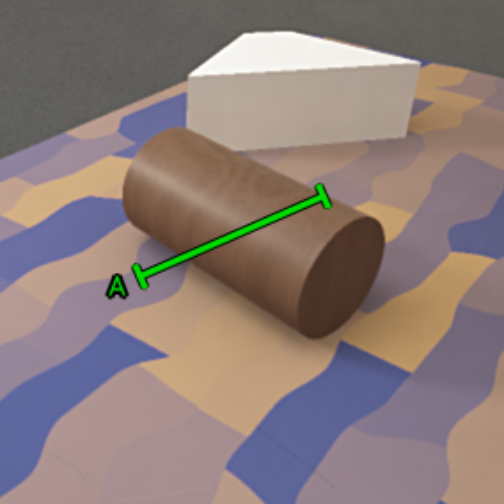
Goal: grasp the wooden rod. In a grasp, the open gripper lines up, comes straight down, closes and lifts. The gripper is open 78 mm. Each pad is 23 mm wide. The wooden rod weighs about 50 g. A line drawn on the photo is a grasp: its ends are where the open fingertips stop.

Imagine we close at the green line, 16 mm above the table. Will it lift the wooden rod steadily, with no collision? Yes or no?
Yes
